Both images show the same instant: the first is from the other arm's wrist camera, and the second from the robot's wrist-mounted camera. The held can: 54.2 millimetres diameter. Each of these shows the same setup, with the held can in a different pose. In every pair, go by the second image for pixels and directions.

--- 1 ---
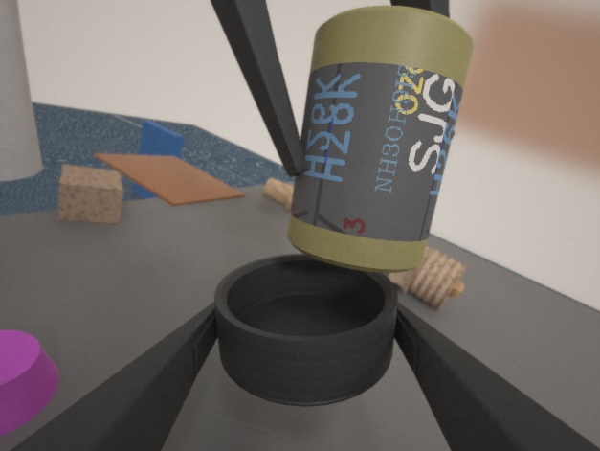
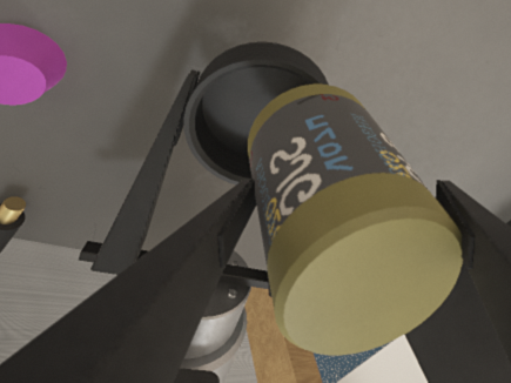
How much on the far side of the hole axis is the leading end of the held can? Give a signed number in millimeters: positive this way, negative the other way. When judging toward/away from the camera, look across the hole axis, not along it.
-2
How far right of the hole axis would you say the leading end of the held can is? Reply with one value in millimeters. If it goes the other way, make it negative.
21
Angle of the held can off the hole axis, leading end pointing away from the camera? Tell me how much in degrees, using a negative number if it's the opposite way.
1
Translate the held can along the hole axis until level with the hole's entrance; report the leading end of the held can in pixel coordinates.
[308, 125]

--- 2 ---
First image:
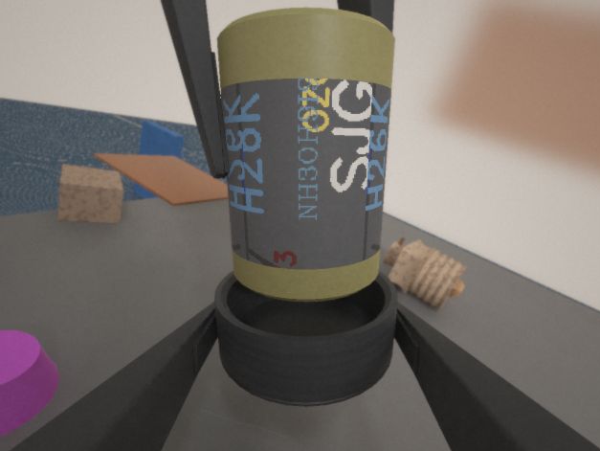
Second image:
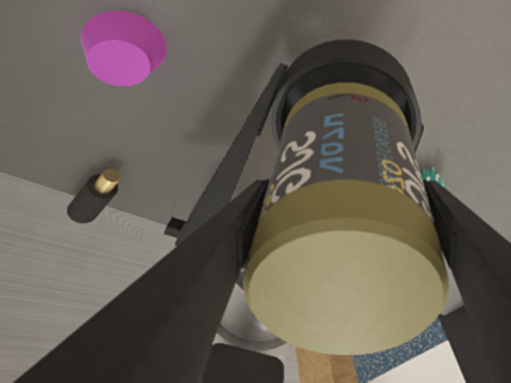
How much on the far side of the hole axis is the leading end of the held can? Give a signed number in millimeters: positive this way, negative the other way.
0
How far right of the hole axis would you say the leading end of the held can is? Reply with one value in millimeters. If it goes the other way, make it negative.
0
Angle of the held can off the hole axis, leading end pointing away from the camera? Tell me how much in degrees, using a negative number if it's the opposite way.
0
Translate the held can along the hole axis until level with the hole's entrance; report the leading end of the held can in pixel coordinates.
[346, 127]

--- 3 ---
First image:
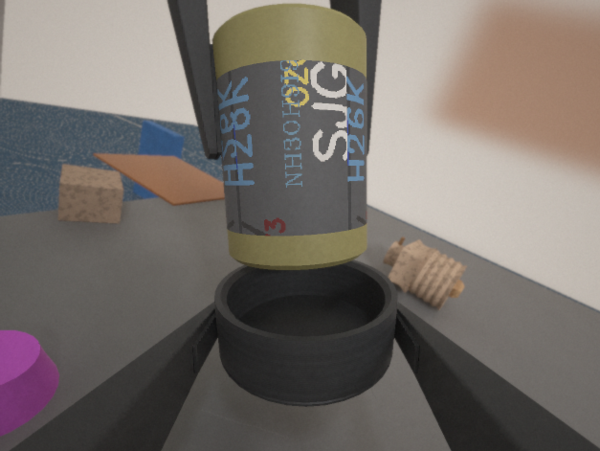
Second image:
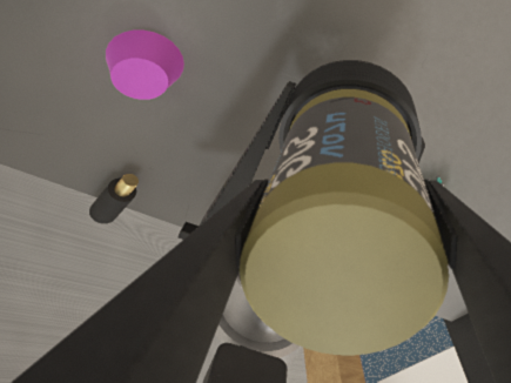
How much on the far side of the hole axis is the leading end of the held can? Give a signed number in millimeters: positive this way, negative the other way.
-8
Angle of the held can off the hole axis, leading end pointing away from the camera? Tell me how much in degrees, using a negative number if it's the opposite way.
7
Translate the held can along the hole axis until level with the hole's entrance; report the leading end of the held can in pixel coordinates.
[349, 130]
